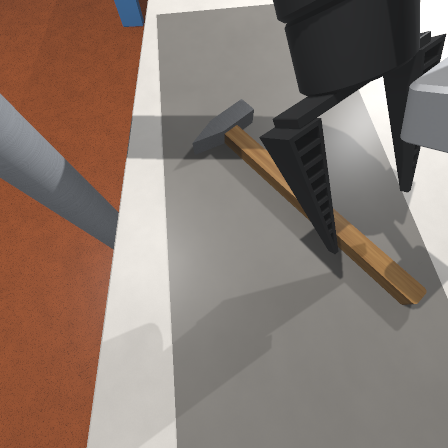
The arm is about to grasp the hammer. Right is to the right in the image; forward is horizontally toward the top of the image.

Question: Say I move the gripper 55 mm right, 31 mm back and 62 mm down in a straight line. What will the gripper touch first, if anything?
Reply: The table
